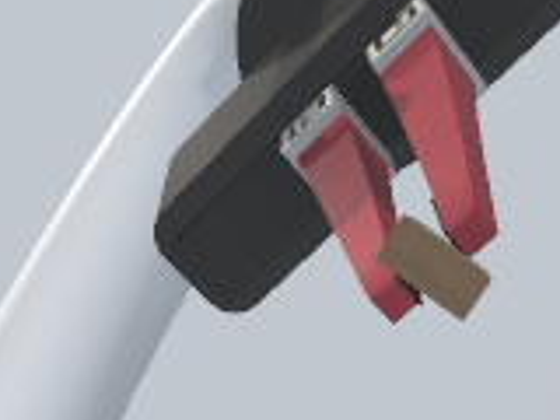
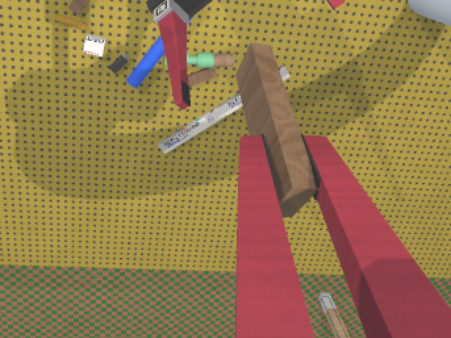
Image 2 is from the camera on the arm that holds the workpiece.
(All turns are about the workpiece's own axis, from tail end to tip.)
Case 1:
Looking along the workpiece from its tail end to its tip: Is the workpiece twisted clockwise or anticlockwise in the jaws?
Clockwise
